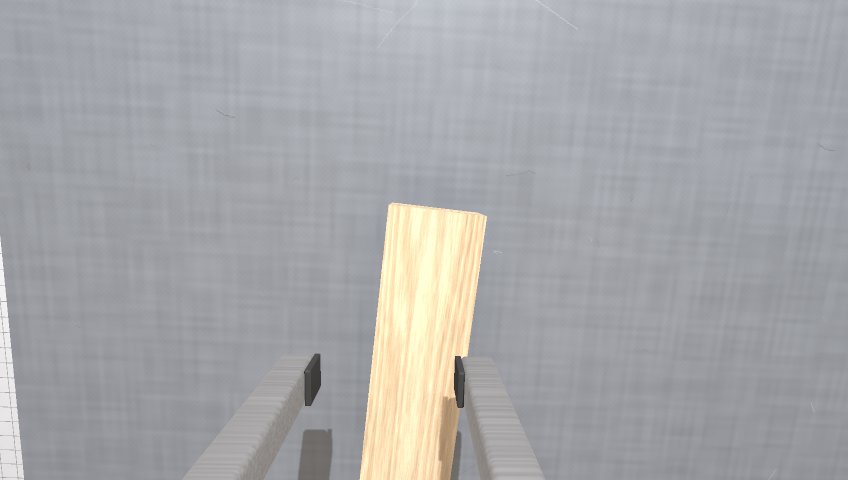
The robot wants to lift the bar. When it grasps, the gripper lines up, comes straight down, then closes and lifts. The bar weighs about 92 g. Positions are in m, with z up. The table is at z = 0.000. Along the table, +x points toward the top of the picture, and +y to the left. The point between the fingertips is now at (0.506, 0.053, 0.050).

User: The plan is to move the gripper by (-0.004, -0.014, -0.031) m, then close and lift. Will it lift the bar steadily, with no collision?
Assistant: Yes

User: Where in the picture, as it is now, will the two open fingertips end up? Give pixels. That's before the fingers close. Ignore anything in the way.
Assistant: (367, 345) and (476, 346)
